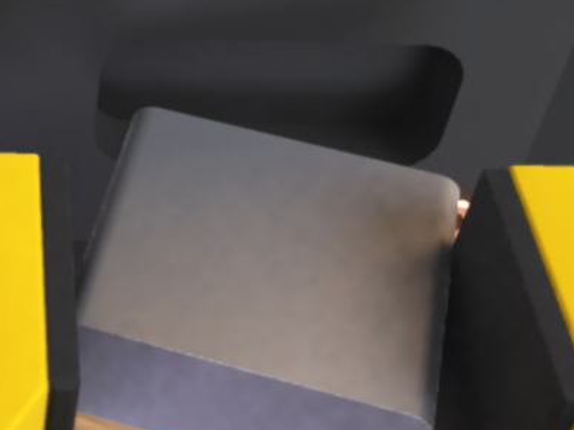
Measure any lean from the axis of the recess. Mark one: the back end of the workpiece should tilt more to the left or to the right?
right
